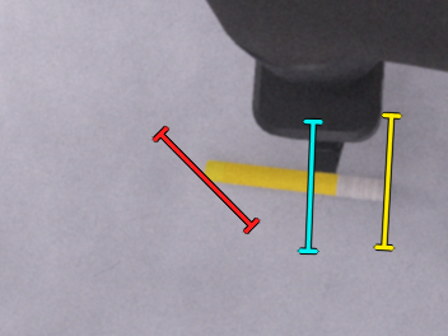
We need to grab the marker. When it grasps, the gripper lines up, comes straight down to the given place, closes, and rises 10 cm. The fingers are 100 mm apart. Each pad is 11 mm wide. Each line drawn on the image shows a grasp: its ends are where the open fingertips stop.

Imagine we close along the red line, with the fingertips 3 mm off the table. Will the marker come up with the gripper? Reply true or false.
false
